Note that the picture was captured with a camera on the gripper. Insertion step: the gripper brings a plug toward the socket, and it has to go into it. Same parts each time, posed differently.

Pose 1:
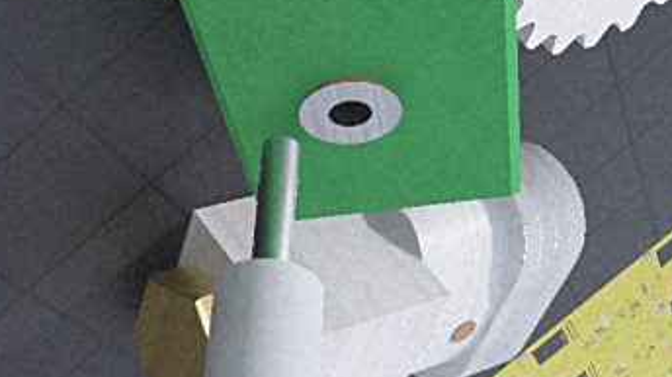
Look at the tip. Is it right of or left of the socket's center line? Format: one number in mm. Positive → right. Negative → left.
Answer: -7.2
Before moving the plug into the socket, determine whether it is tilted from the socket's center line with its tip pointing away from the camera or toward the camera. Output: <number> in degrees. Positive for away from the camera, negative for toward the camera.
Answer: 4

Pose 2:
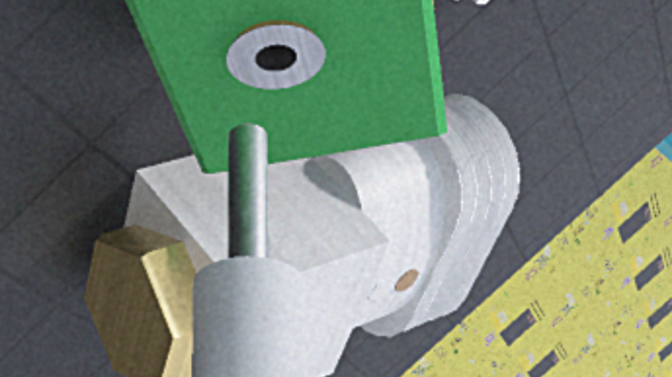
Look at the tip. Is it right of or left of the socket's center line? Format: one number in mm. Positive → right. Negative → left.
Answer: -3.6
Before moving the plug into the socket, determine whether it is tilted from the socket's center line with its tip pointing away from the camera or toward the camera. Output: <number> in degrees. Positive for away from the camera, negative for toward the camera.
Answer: 0

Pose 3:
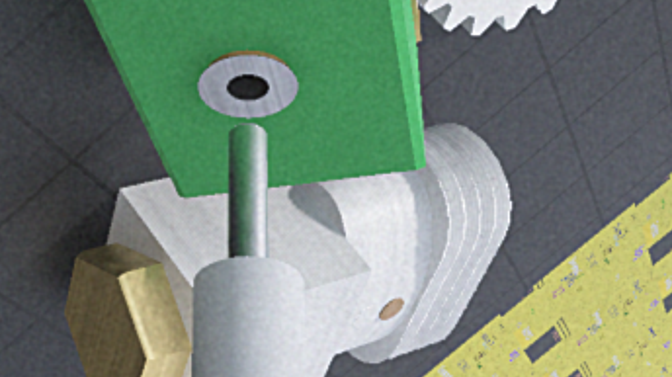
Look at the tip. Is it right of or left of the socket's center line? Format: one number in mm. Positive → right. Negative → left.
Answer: -0.1
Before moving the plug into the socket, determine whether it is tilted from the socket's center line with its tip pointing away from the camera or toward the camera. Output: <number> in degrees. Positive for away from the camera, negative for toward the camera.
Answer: 0

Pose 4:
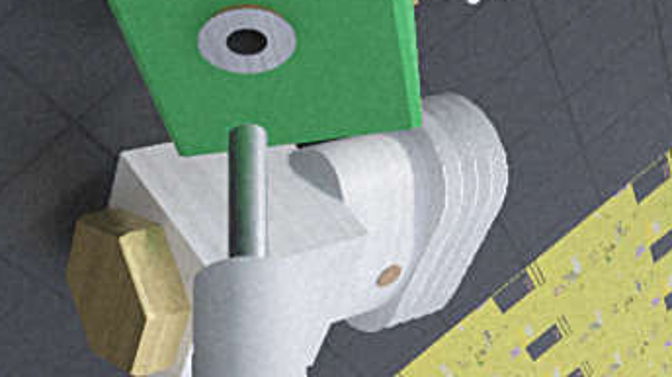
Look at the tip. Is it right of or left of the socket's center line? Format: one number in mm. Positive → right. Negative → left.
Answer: 0.0
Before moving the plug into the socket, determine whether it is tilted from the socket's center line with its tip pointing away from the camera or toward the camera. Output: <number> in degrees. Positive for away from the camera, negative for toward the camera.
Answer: 0

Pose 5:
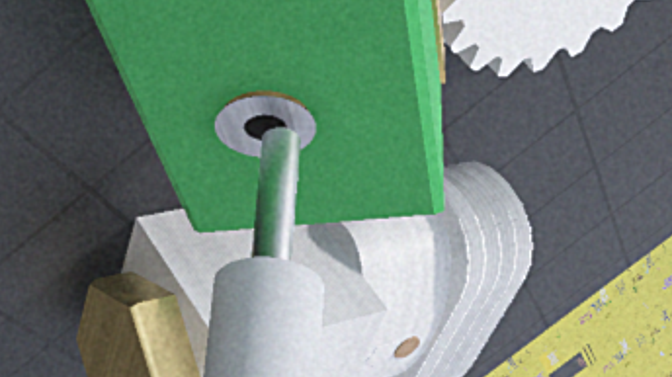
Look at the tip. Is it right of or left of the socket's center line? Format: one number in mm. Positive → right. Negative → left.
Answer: 1.7
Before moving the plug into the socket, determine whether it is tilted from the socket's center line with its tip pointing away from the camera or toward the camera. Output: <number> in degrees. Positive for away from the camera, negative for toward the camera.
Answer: 1

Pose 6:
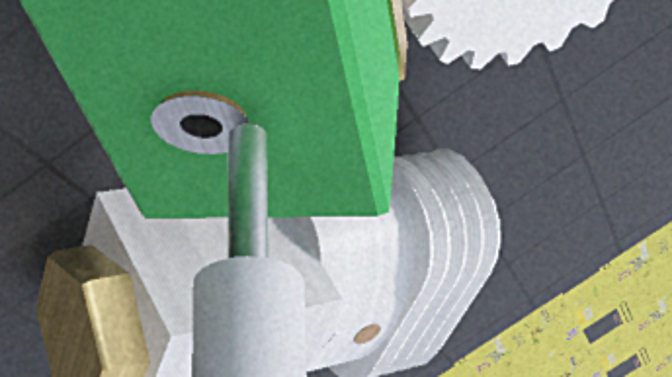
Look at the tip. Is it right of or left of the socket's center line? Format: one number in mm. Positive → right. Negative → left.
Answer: 4.8
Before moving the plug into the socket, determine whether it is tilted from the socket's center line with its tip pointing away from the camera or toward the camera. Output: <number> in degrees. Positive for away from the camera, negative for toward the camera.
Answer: 3

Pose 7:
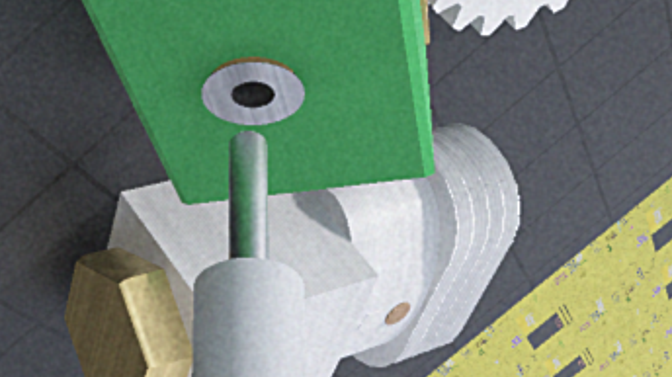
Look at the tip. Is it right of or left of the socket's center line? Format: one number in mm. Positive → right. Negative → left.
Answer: -0.6
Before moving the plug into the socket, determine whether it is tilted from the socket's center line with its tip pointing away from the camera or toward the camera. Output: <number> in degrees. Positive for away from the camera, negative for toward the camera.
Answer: 3

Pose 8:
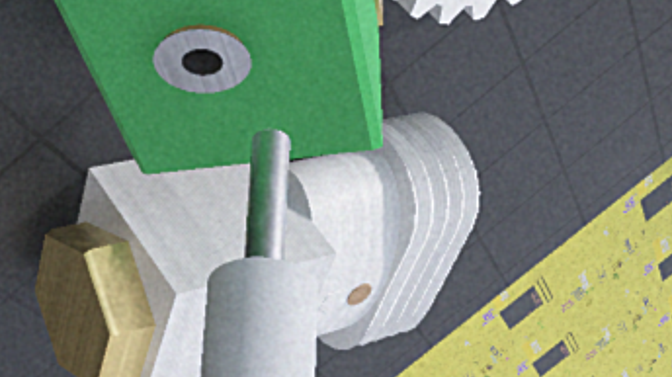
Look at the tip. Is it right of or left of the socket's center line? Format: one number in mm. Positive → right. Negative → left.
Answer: 7.4
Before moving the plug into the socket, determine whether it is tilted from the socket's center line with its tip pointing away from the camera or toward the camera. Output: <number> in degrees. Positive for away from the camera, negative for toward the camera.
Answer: 1
